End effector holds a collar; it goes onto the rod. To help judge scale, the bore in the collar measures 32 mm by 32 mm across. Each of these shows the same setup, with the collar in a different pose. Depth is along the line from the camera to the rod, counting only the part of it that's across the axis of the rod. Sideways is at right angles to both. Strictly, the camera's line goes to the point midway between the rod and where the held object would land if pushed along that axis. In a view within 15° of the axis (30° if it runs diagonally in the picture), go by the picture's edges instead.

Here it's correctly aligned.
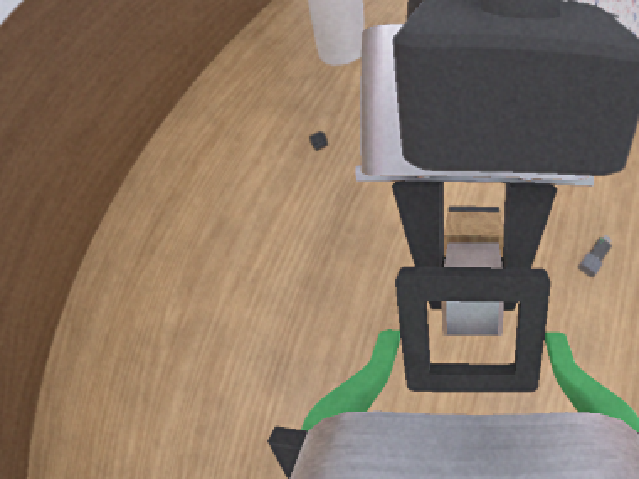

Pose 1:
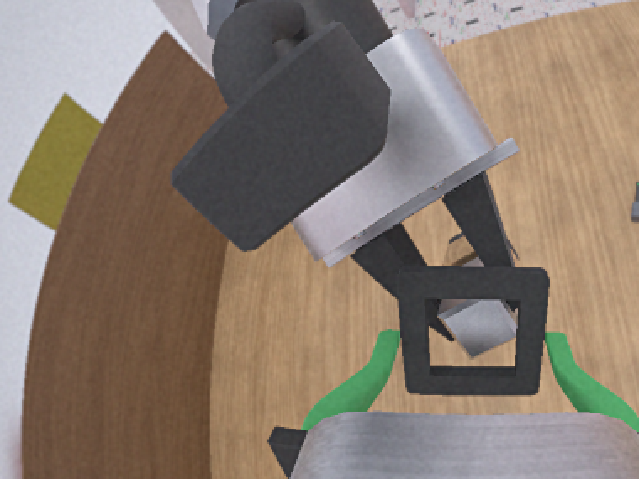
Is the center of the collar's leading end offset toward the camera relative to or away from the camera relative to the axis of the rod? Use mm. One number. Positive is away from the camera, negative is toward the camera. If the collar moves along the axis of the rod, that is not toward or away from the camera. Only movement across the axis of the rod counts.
-2.7
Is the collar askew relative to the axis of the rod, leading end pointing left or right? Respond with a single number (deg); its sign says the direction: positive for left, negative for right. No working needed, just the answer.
1.8
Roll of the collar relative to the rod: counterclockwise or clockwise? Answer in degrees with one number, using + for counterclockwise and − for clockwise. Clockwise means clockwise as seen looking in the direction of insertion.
-32.5

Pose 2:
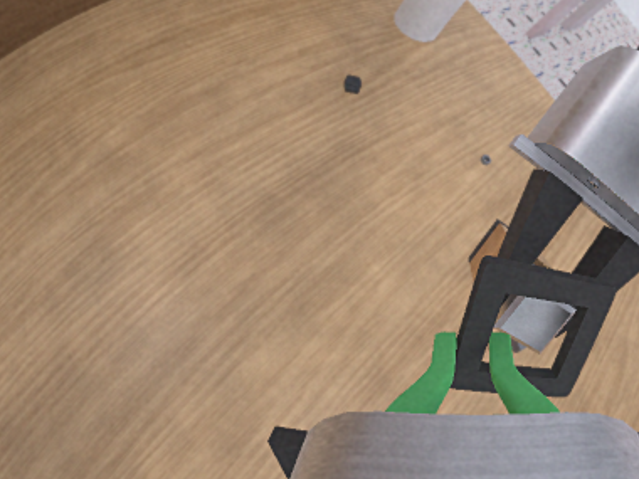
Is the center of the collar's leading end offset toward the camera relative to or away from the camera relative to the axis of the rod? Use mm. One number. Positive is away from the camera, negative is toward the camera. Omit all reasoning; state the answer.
-2.7
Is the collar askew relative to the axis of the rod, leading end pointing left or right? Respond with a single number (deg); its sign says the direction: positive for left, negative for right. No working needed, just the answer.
3.6
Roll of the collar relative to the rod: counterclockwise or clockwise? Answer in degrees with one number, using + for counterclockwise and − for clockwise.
20.0

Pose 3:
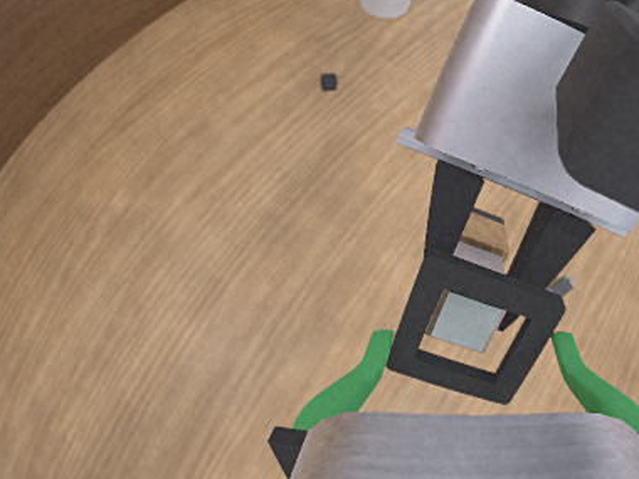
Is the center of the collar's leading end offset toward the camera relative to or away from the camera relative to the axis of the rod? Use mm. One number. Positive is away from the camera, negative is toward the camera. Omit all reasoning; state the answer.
2.4
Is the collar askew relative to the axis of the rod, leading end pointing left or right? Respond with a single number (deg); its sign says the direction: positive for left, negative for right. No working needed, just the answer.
-0.6
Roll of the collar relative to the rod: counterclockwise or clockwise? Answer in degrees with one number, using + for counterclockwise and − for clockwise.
0.0

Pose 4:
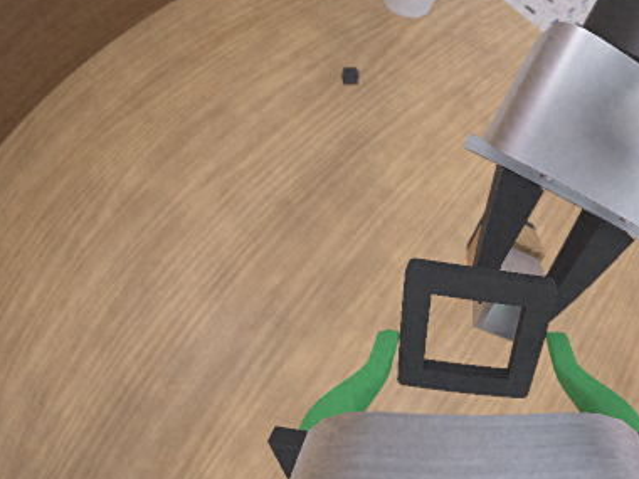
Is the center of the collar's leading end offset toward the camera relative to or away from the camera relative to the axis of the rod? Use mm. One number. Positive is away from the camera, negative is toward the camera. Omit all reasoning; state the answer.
-3.5
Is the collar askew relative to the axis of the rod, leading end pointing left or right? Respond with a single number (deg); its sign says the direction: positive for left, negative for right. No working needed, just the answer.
0.5
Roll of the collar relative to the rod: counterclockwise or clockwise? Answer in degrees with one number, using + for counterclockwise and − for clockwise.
17.1

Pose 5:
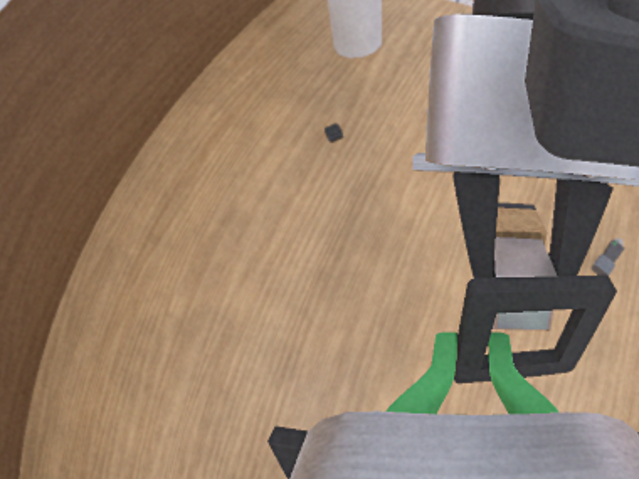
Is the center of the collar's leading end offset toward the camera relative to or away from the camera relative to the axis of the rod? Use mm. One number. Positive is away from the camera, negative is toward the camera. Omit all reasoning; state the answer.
0.5
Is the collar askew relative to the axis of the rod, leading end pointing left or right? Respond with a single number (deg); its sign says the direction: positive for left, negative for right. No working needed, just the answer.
6.0
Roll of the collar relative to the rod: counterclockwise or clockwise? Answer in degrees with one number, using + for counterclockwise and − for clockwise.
-4.4

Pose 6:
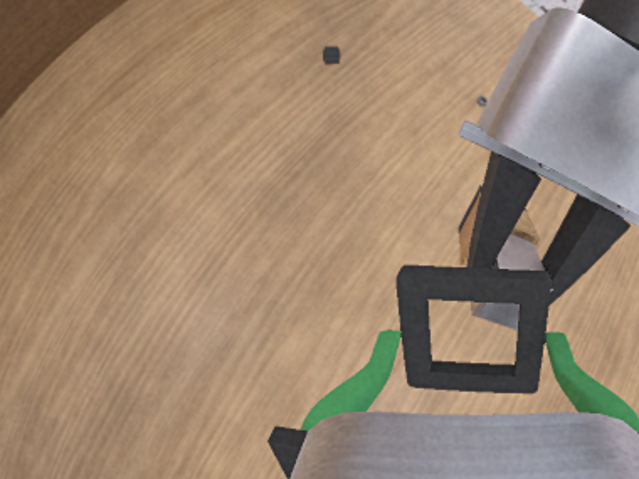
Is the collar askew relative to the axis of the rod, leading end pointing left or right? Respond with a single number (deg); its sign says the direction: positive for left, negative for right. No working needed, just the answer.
-6.3
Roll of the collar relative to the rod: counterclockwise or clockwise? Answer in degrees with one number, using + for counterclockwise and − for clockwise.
24.8

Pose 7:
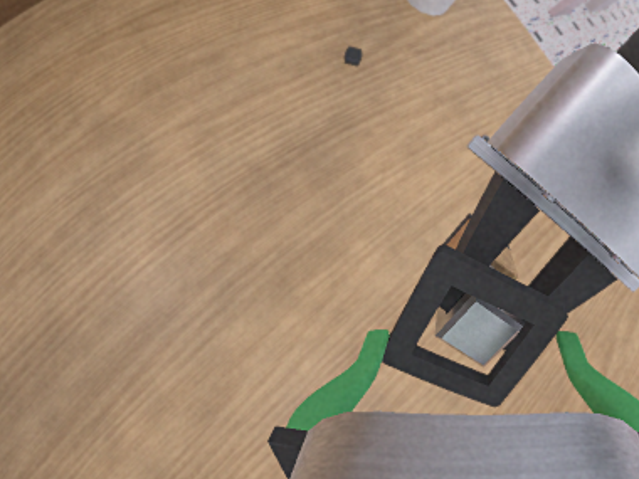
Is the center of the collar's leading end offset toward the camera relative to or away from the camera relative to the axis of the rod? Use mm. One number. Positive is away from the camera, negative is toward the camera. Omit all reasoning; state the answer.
-3.6
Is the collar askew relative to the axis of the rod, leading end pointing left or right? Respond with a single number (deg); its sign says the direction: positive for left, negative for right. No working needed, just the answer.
-1.1
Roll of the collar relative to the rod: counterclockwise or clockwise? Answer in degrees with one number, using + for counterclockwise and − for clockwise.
10.8
